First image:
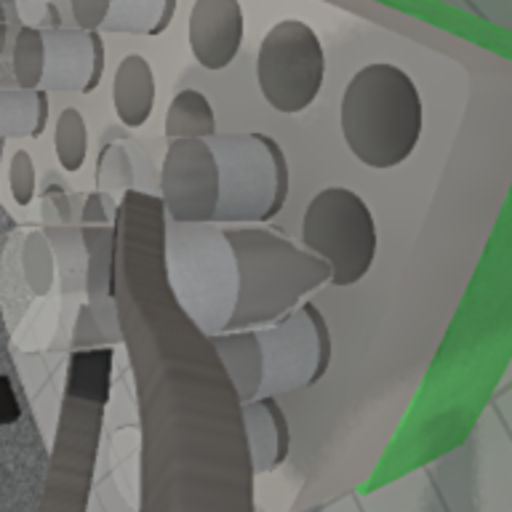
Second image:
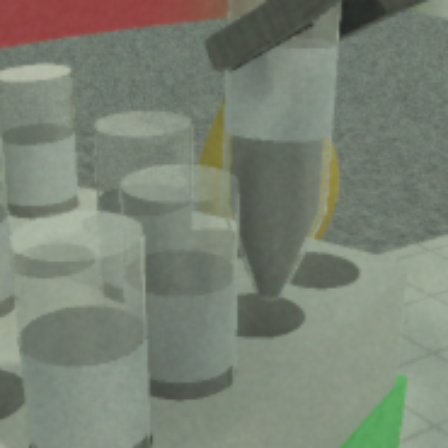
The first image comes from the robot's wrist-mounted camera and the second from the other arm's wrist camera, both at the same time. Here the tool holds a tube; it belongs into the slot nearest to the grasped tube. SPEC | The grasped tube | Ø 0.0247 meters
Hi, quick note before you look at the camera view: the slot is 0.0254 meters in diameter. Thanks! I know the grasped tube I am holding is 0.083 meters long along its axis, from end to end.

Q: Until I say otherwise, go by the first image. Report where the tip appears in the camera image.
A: (325, 270)
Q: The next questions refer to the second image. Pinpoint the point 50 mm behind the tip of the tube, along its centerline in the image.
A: (280, 93)
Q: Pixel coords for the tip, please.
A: (269, 296)
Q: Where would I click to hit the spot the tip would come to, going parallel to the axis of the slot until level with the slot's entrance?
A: (267, 329)
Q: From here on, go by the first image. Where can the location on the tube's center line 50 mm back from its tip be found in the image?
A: (167, 281)
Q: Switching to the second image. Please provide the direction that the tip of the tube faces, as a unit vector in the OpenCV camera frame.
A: [-0.04, 0.86, 0.51]
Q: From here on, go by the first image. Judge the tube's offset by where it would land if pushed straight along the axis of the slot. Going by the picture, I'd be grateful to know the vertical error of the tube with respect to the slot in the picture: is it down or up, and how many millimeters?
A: Down, 8.0 mm
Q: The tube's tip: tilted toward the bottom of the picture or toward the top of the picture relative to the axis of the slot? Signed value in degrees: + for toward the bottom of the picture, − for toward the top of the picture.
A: 4
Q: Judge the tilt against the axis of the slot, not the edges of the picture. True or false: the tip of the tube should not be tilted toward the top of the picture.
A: False
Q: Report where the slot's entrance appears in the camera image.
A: (337, 236)
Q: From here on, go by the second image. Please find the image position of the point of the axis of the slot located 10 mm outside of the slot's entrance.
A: (256, 279)
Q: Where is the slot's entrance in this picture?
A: (255, 314)
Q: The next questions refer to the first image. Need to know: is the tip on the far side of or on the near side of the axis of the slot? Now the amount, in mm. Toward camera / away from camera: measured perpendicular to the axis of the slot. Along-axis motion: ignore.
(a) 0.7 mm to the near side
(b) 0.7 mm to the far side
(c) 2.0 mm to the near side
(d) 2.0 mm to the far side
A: c
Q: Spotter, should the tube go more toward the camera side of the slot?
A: No
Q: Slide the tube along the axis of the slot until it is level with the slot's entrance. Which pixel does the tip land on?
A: (348, 266)
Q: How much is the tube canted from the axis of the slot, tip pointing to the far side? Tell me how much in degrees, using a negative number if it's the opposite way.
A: 2
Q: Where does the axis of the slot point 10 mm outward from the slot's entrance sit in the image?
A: (311, 240)
